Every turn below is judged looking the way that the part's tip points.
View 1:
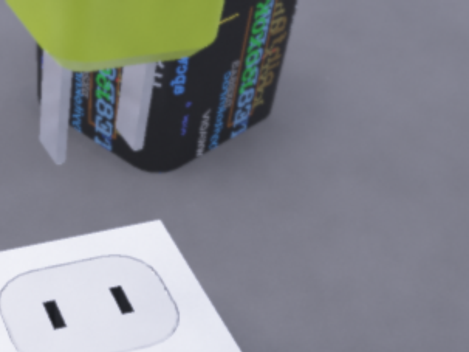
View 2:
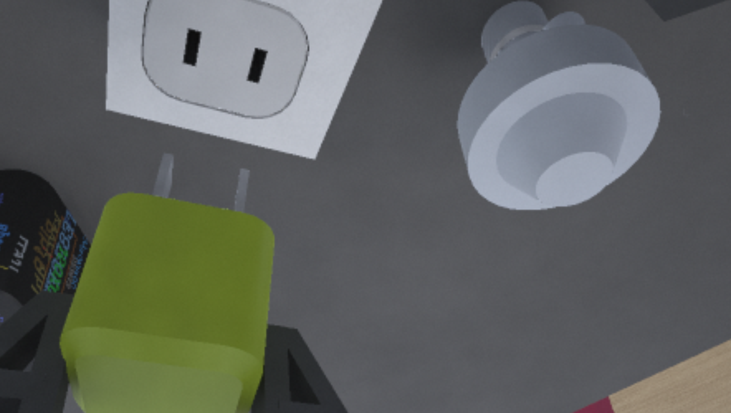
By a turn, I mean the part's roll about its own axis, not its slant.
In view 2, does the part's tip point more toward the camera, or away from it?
Away
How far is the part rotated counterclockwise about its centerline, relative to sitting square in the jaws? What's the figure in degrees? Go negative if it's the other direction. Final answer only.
5
